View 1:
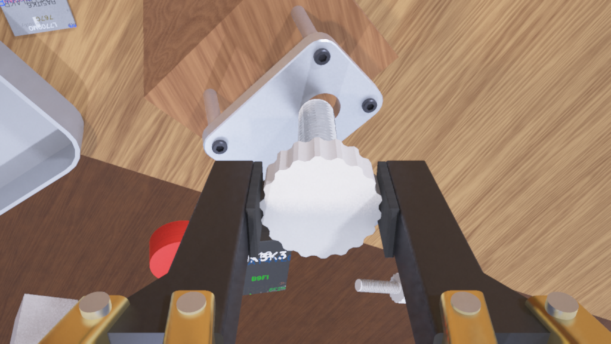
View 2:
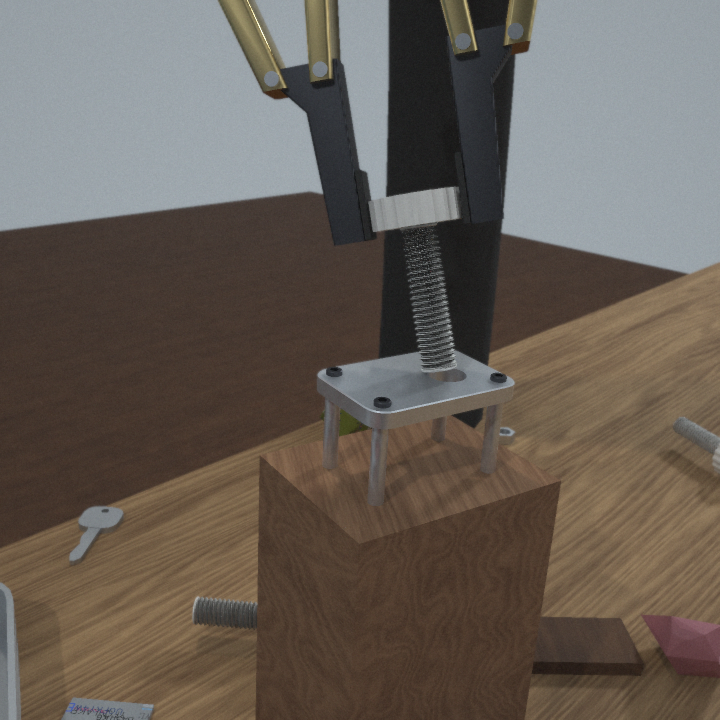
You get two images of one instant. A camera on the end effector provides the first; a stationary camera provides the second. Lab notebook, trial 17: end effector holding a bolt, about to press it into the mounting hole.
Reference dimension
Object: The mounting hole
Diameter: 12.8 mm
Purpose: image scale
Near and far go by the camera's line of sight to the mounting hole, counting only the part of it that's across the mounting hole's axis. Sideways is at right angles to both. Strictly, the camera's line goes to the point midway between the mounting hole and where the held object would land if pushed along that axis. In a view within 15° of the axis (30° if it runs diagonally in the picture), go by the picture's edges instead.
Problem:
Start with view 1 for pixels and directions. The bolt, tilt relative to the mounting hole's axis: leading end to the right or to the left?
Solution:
Right
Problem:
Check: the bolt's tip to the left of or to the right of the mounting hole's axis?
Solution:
Left
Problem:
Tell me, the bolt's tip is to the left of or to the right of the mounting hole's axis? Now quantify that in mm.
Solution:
2.5 mm left
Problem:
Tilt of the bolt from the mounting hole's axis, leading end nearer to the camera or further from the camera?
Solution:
Further
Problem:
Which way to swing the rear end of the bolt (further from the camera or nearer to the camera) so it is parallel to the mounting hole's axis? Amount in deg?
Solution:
16° further
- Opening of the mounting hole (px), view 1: (322, 109)
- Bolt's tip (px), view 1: (316, 115)
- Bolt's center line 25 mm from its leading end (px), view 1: (318, 150)
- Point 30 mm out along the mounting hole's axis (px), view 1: (349, 167)
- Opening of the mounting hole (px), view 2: (446, 374)
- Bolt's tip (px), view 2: (439, 369)
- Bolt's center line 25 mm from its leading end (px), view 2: (427, 291)
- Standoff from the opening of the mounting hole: 1.8 mm
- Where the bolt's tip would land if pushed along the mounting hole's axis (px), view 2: (438, 374)
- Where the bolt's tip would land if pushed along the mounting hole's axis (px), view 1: (315, 112)
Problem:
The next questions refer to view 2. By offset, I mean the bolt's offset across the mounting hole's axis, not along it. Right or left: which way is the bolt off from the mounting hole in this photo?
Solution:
It's off to the left.
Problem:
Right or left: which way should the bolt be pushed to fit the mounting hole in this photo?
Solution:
It should be pushed to the right.
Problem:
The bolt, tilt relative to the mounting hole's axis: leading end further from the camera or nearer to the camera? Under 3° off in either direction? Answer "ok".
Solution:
Nearer
